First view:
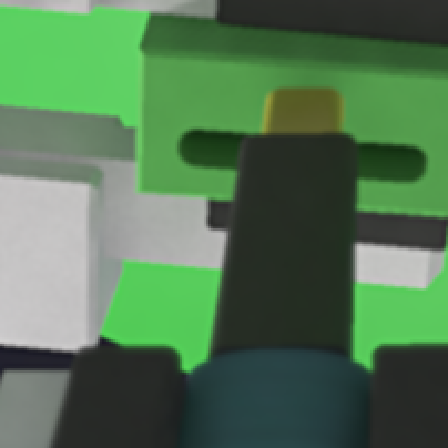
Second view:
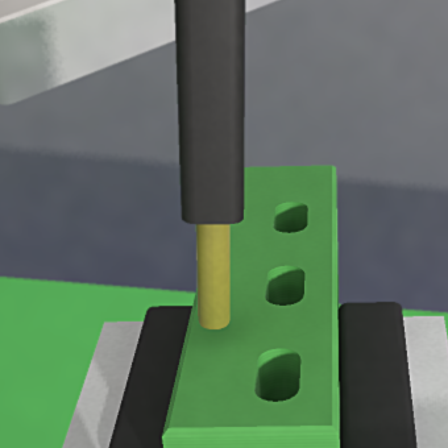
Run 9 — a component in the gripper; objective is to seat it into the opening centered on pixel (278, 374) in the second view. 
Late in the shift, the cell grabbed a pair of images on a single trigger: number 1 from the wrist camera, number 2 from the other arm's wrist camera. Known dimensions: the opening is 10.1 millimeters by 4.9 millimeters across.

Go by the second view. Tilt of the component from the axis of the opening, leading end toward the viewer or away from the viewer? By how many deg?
Away, 1 degree

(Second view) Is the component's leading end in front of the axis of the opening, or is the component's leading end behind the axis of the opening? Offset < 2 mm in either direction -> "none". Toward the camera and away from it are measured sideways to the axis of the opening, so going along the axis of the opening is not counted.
Behind

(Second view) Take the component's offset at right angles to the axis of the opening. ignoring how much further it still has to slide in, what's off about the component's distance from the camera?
it's too far

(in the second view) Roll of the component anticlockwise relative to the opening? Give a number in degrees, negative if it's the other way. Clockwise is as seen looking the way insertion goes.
6

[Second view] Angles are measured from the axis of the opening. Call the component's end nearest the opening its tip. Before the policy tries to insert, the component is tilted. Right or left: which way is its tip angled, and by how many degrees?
Left, 4 degrees

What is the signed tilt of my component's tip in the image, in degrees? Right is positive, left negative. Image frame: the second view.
-4°
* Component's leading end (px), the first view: (305, 101)
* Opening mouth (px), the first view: (220, 149)
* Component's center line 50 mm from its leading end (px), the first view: (282, 346)
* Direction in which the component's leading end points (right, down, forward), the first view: [0.03, -0.58, 0.82]
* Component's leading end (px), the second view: (214, 309)
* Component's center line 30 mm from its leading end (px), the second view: (210, 57)
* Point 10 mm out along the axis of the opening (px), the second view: (273, 296)
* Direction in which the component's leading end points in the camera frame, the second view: [-0.05, 0.84, 0.55]
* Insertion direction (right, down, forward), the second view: [0.03, 0.84, 0.54]
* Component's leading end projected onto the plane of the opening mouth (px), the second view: (216, 328)
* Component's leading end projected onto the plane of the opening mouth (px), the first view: (305, 93)

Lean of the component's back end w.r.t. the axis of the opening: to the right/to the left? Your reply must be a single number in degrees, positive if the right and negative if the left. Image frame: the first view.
-1

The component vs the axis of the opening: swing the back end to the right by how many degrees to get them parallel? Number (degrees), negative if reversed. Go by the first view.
1
